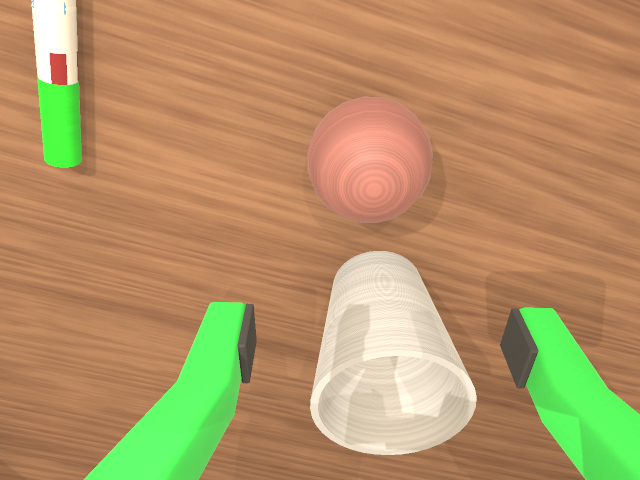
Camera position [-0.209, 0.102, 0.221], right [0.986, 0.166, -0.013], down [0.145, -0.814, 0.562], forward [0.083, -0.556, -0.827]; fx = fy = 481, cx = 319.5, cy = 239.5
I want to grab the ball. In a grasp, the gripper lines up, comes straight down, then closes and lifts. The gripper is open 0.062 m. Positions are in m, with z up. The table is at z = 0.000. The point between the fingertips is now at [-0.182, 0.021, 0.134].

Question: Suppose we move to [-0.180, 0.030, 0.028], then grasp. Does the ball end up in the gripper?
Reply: Yes

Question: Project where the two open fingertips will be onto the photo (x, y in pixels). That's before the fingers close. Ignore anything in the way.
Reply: [292, 130] and [440, 132]
